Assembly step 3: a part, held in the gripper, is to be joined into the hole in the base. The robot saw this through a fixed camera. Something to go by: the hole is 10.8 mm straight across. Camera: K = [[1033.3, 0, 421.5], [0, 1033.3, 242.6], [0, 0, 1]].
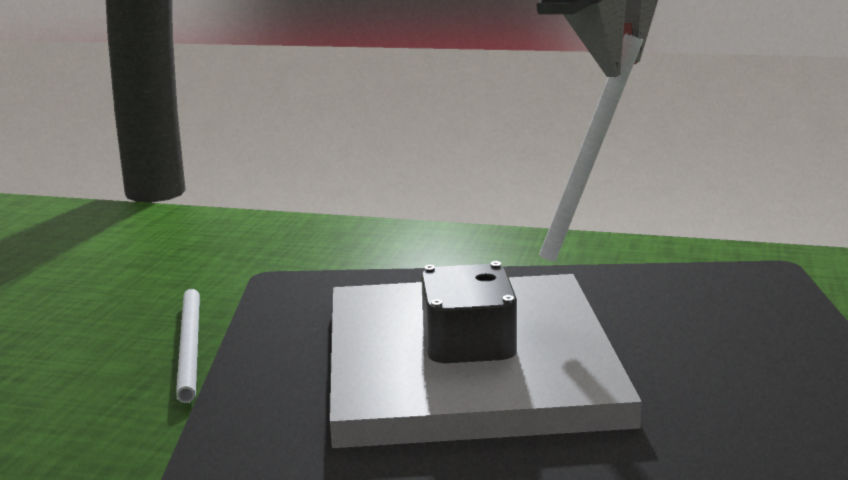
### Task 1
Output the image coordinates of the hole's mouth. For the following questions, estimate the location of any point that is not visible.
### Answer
(485, 277)

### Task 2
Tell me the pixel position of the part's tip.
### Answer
(547, 257)

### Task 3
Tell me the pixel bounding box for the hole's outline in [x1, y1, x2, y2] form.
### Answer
[476, 273, 495, 281]

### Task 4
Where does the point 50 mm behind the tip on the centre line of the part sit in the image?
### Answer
(578, 179)

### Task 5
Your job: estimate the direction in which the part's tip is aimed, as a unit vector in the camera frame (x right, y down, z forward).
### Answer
[-0.32, 0.90, 0.31]

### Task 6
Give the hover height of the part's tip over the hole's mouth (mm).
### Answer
3 mm

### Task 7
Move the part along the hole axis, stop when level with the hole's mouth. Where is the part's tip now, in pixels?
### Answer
(547, 262)

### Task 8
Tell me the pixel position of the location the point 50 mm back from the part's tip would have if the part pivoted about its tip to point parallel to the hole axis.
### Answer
(548, 176)

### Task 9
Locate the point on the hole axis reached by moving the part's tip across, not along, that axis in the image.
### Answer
(485, 271)

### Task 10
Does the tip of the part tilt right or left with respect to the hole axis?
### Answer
Left

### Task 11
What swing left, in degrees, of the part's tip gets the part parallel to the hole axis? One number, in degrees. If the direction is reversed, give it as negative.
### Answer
-20

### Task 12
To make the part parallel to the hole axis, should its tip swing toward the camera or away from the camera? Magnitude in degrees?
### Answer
Away, 4 degrees

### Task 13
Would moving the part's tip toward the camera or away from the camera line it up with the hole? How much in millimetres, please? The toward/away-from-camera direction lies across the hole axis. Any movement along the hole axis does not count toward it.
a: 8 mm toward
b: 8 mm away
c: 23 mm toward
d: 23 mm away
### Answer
c

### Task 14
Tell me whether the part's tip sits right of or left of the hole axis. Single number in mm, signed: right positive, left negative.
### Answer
36

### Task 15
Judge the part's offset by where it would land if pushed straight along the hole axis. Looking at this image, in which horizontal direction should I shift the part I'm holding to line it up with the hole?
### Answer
To the left.

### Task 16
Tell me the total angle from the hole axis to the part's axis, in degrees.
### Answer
20 degrees
